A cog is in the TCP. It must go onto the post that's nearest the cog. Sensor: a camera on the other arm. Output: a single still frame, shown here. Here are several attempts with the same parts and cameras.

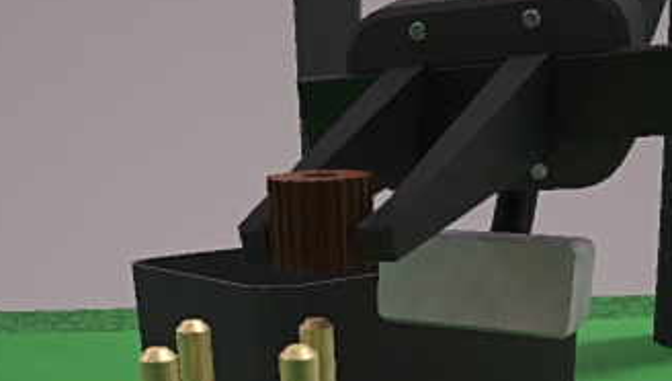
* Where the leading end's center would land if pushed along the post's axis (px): x=326, y=315

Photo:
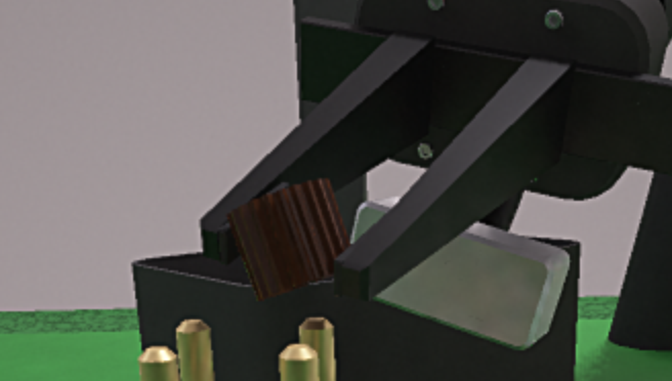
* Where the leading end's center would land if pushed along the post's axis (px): x=309, y=323

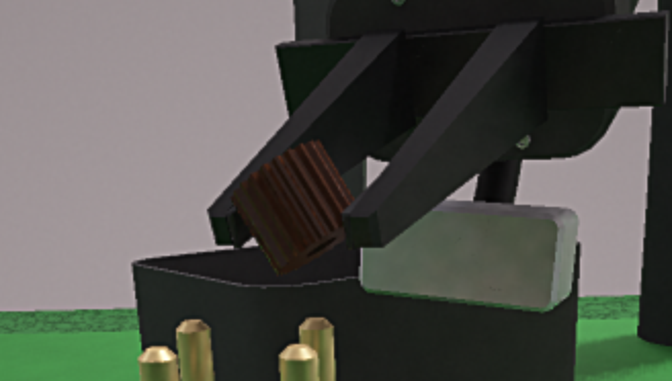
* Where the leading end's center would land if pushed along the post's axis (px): x=324, y=317

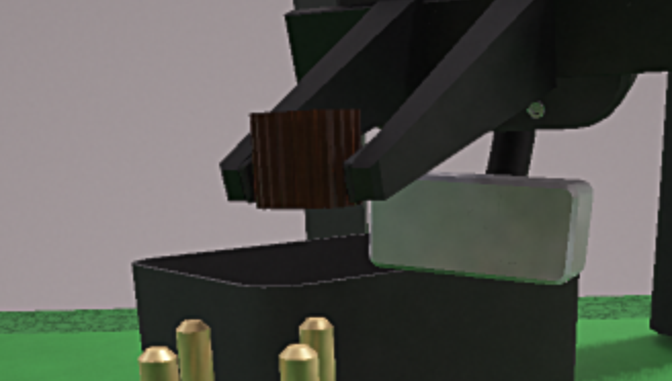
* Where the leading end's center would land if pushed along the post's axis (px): x=315, y=318

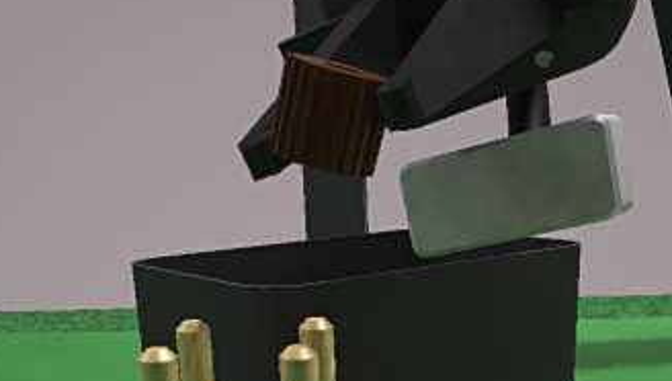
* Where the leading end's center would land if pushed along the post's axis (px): x=328, y=317

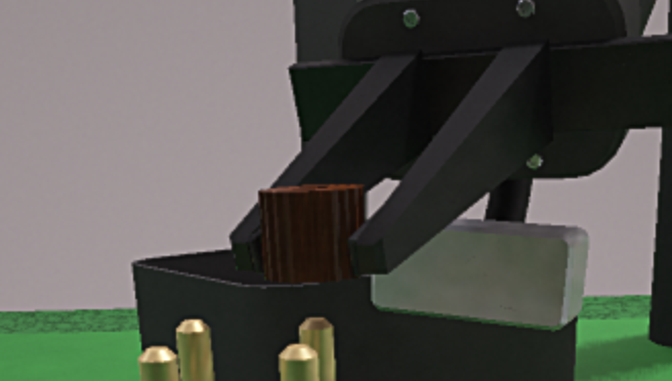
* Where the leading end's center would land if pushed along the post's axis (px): x=317, y=315

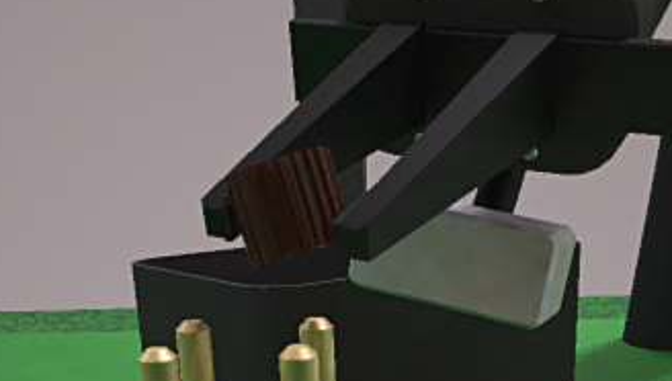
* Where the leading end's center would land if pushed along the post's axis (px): x=307, y=322
